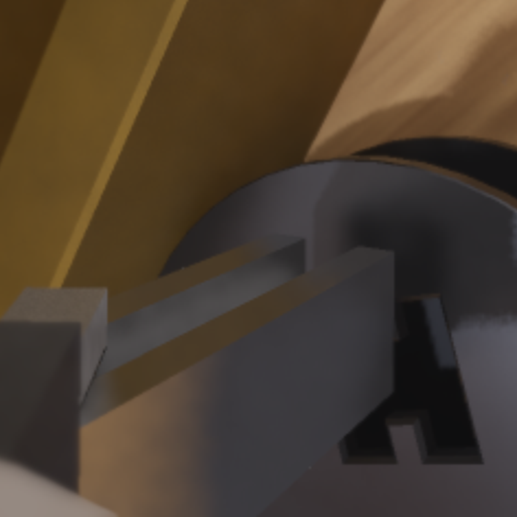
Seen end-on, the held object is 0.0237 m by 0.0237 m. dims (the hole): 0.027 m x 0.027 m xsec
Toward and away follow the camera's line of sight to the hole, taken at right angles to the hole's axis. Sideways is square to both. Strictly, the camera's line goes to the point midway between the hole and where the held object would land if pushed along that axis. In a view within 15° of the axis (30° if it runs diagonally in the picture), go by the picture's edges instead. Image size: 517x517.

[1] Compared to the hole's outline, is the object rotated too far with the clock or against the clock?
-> with
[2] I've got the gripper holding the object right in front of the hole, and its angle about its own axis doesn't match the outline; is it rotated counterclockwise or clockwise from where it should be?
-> It's rotated 16° clockwise from where it should be.
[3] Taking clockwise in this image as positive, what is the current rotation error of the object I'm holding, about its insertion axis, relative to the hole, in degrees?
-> +16°
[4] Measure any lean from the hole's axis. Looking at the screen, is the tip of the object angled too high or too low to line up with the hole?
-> Too high
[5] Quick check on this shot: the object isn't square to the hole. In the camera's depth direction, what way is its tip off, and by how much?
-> Away from the camera, 4°
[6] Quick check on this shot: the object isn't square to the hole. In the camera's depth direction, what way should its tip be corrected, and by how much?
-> Toward the camera, 4°
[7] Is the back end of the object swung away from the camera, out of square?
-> No
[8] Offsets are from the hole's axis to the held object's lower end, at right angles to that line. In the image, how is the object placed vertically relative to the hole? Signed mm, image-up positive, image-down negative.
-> +15.5 mm
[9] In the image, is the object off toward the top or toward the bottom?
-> Top
